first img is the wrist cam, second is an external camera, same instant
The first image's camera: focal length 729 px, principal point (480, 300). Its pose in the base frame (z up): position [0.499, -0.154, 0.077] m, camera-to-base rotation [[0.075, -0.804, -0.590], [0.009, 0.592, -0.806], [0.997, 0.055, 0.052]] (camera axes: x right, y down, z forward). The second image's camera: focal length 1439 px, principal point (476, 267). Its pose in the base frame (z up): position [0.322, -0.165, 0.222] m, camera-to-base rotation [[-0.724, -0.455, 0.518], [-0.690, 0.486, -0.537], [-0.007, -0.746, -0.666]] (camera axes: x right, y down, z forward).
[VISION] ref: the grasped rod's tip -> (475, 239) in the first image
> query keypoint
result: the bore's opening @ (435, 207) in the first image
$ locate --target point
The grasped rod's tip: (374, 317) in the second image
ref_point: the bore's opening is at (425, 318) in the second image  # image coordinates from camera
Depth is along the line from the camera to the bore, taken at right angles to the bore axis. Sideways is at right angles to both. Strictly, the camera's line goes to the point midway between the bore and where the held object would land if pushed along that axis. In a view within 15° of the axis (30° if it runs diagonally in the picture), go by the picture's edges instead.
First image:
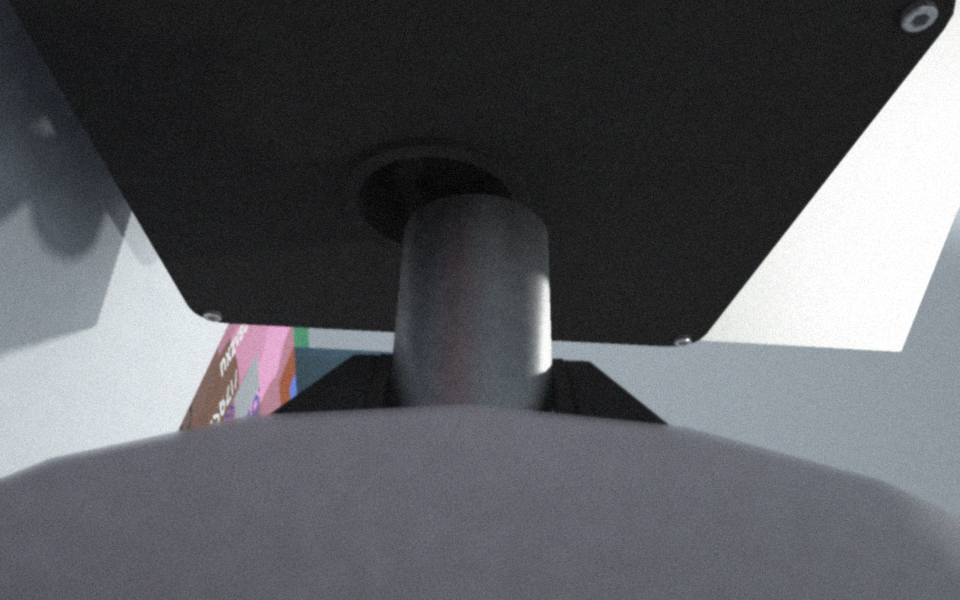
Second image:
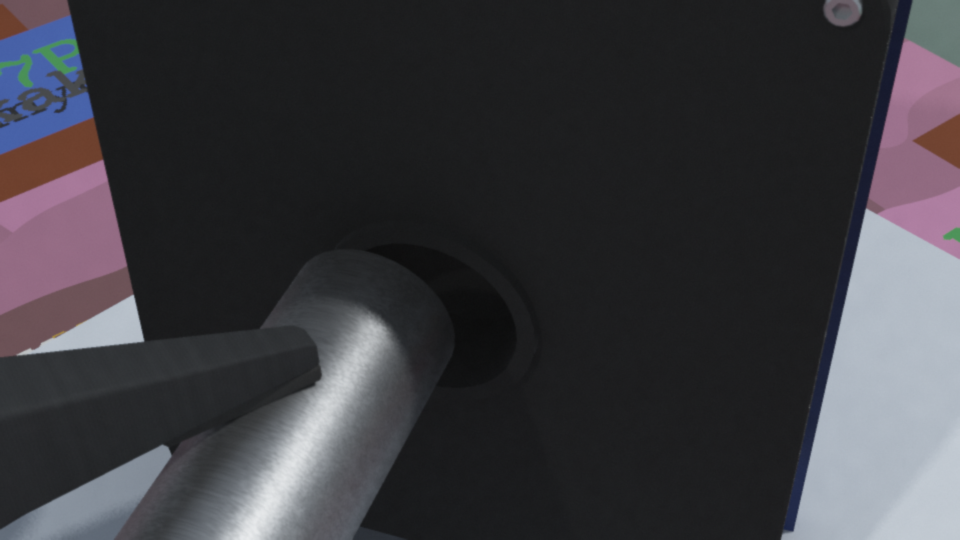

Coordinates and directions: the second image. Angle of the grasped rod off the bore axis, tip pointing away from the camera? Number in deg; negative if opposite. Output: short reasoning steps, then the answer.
If it were straight, the grasped rod would be seen about 49° from end-on
It's seen about 50° from end-on
Its rear end leans 50 - 49 = 1° away from the camera, so its tip points toward the camera
So: -1
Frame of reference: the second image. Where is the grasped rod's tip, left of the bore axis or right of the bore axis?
left
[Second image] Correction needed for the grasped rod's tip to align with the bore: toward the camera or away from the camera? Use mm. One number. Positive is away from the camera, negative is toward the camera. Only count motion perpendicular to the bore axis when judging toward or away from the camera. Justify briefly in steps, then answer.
The second image: tip at (374, 317), bore at (425, 318)
The first image: tip at (475, 239), bore at (435, 207)
Let g be the gap along the axis, d the offset away from the second image's camera, and s the offset to the right in the second image
s ≈ -6.6 mm
In the second image it looks 3.2 mm out along the axis: 0.74 g + 0.67 d + 0.01 s = 3.2
In the first image it looks 4.8 mm out along the axis: 0.81 g - 0.21 d + 0.55 s = 4.8
Solving: g = 9.1 mm, d = -5.1 mm
So: 5.1
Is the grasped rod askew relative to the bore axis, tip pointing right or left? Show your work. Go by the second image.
Tip at (374, 317)
30 mm back along its center line: (278, 472)
If it were straight, that would be at (285, 473)
The difference has a component of 6.8 px left
At about 7.94 px/mm, that's 6.8 / 7.94 = 0.9 mm
Its rear end leans asin(0.9 / 30) = 2° that way, so its tip points right
So: right
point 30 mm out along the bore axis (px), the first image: (426, 359)
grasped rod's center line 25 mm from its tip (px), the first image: (471, 372)
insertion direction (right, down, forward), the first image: [0.02, -0.88, 0.48]
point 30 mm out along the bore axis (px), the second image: (347, 466)
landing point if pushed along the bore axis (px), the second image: (397, 276)
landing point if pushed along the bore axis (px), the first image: (477, 196)
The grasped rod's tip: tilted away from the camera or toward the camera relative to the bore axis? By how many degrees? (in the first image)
away, 2°
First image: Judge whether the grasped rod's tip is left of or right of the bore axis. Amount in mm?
right, 7.3 mm
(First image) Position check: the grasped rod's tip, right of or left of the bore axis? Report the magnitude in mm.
right, 7.3 mm
